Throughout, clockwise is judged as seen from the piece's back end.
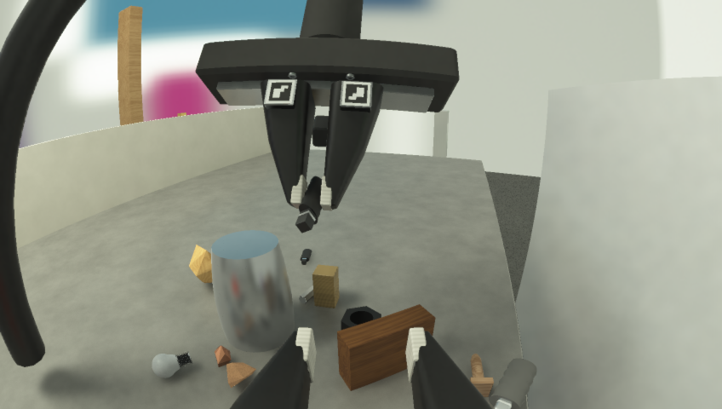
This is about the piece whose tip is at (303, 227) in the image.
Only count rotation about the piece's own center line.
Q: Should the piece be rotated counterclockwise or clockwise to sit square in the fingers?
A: Counterclockwise
